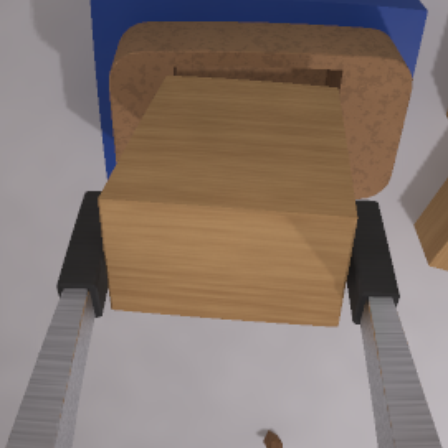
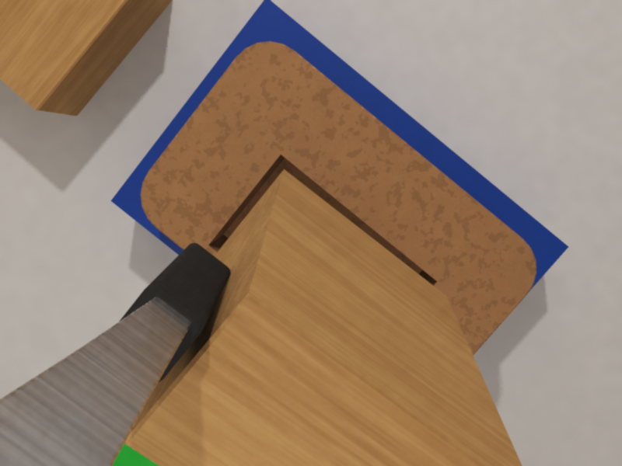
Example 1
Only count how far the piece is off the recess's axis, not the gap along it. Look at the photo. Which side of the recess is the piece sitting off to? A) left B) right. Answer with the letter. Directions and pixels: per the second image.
B
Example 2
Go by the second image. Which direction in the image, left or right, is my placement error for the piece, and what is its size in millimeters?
Right, 2.2 mm
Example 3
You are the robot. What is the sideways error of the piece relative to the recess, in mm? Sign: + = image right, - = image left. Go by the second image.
+2.2 mm
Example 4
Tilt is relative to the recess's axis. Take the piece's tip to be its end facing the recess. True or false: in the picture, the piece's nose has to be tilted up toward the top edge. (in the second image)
False
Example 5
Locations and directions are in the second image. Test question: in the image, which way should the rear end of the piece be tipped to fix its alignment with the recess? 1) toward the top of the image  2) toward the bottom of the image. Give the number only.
1
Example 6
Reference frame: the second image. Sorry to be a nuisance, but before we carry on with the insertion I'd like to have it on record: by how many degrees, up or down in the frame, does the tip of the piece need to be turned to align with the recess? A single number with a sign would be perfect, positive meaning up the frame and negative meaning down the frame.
-11°
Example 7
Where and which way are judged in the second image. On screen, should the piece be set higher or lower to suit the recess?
higher
